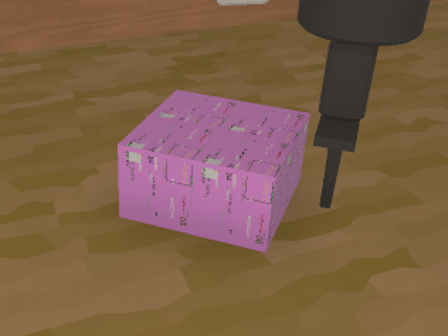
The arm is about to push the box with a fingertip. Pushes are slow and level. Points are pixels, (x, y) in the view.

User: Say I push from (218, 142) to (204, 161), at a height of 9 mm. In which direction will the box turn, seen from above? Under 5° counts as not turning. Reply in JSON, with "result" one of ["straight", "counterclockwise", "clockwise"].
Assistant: {"result": "counterclockwise"}
